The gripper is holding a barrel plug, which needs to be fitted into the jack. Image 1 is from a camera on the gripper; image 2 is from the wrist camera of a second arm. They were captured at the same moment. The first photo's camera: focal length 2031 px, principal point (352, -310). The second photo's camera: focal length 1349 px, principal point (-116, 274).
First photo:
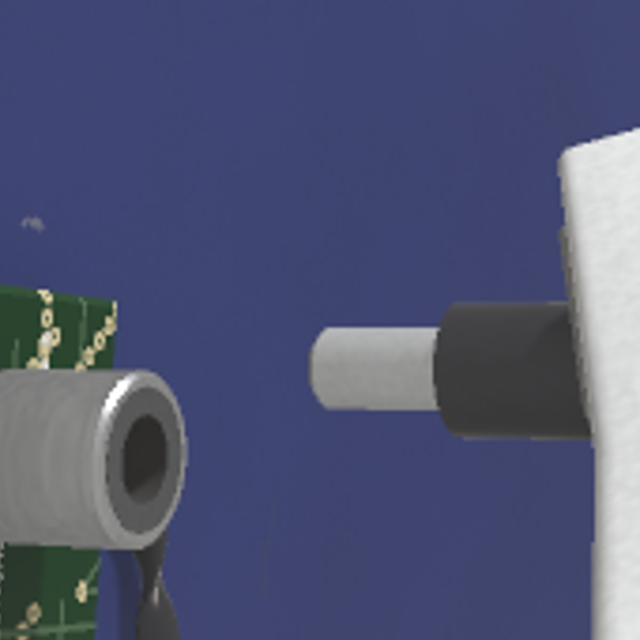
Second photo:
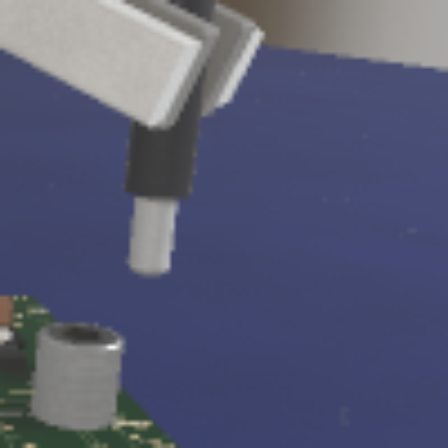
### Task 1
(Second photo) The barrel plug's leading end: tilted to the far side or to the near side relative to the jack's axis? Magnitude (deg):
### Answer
0.0°
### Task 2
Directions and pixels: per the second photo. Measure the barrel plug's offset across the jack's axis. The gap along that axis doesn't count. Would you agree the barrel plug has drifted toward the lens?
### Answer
Yes
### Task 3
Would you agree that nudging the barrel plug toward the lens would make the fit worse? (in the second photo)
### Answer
Yes
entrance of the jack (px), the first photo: (144, 459)
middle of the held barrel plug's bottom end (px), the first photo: (320, 367)
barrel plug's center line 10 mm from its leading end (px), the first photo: (447, 369)
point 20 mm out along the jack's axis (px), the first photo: (398, 468)
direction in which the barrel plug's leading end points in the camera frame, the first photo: [-0.89, 0.14, 0.44]
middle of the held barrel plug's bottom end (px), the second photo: (147, 271)
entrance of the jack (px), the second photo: (81, 334)
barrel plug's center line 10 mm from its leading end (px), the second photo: (156, 199)
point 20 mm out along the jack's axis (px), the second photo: (95, 195)
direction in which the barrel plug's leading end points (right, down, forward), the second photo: [-0.06, 0.96, 0.27]
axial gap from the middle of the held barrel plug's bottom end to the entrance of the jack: 11 mm
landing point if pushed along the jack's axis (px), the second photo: (139, 347)
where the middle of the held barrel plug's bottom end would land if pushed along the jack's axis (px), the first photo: (191, 366)
